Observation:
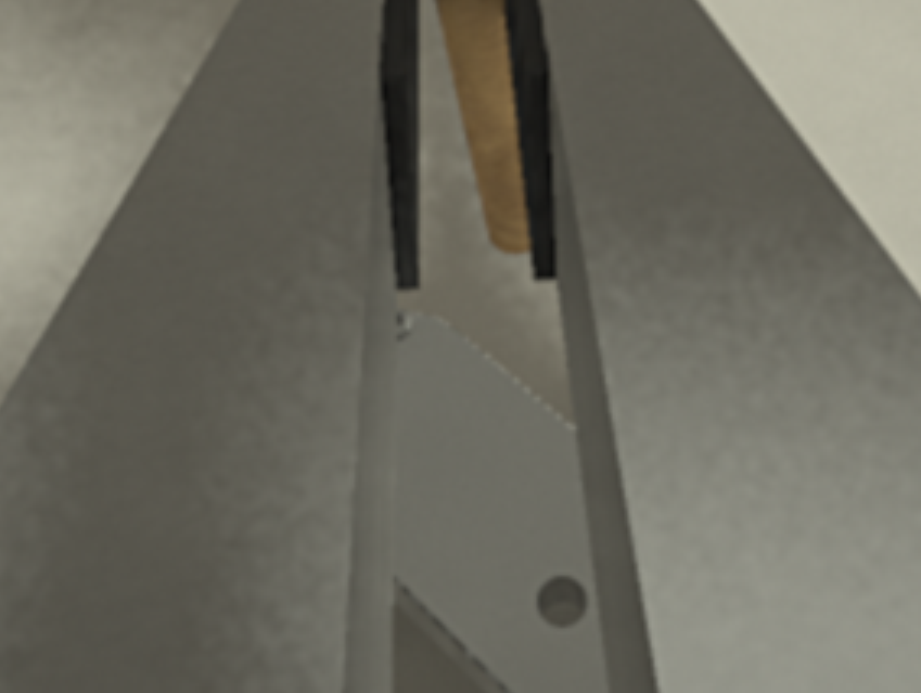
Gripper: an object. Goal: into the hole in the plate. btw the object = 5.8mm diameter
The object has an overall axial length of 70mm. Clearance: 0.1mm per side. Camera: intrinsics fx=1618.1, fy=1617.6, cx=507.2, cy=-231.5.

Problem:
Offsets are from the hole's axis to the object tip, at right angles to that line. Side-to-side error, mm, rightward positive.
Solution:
-1 mm
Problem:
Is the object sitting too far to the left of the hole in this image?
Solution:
Yes
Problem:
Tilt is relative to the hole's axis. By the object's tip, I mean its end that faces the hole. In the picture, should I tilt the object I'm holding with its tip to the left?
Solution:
Yes
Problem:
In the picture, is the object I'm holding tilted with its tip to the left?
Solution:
No
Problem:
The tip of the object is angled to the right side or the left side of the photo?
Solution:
It is angled to the right side.
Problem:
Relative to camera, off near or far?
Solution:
Far
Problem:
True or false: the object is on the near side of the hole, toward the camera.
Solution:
False
